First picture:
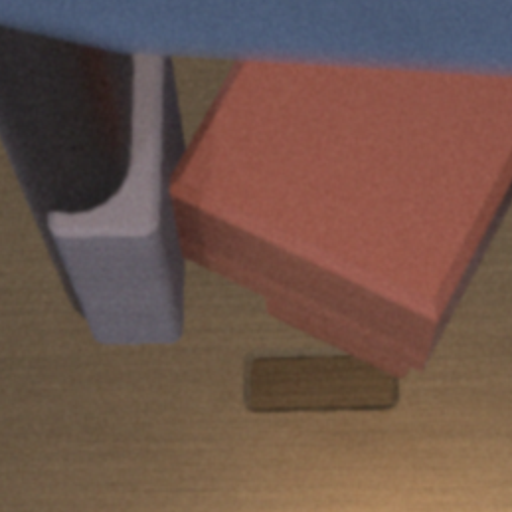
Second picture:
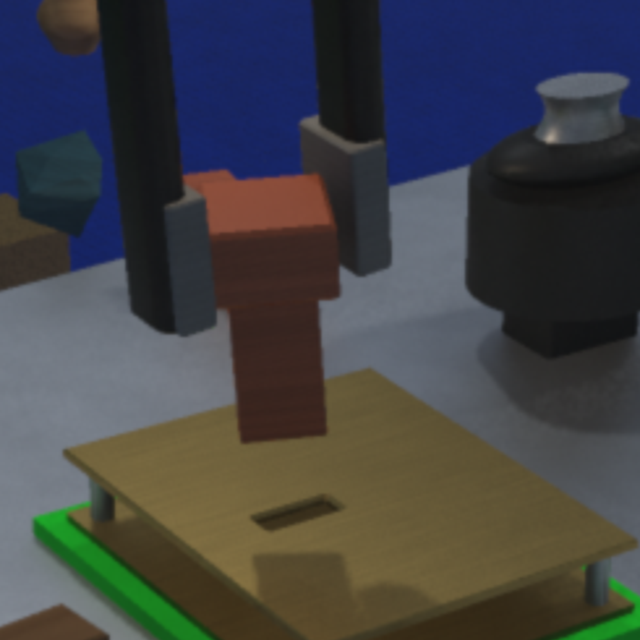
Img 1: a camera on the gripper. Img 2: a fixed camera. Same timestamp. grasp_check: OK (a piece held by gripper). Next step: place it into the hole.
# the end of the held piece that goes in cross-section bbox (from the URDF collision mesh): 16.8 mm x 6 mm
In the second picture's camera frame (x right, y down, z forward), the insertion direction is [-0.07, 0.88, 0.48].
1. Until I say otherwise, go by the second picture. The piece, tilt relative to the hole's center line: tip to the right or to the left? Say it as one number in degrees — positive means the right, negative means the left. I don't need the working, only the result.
4

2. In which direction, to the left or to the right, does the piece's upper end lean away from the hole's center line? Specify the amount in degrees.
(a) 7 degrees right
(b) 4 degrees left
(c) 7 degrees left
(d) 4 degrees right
b

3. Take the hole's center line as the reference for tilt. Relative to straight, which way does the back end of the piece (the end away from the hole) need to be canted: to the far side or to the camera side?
Far side

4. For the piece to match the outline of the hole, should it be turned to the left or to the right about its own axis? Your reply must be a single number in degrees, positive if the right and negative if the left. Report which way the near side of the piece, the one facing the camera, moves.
27

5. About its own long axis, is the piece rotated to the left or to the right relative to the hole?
left

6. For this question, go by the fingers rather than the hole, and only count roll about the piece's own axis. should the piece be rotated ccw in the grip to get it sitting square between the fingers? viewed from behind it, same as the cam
yes

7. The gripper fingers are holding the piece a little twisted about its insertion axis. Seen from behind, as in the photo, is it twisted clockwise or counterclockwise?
Clockwise

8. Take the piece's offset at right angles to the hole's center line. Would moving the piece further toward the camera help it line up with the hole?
No

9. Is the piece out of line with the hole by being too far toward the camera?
Yes

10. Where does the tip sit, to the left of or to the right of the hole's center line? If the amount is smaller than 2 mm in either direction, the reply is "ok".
left

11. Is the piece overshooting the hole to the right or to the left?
left
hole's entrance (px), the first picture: [320, 379]
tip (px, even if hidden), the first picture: [346, 323]
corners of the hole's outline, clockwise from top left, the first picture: [250, 356], [392, 352], [392, 402], [250, 406]
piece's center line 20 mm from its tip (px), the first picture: [353, 256]
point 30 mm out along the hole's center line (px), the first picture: [300, 303]
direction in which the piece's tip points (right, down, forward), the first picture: [0.09, 0.18, 0.98]
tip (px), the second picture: [283, 433]
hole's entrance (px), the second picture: [298, 512]
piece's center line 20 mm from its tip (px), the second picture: [276, 342]
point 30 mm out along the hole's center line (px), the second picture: [297, 375]
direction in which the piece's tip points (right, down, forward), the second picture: [-0.02, 0.84, 0.54]
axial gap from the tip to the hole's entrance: 19.0 mm
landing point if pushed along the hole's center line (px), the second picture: [283, 519]
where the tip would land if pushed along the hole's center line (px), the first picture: [354, 370]

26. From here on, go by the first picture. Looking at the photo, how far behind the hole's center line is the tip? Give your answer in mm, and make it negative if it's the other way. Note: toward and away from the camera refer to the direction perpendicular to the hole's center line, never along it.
0.1
